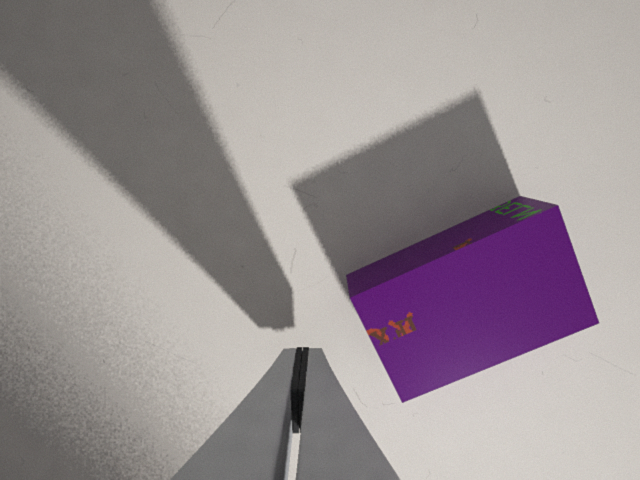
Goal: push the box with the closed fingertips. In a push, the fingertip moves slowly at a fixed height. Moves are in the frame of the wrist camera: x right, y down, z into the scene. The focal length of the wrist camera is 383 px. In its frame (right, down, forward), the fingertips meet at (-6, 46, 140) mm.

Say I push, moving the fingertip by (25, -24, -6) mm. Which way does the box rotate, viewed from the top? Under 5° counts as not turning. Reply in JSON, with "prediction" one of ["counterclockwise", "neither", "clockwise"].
{"prediction": "clockwise"}

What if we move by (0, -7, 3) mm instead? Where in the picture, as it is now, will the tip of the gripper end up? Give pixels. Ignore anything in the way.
(303, 344)
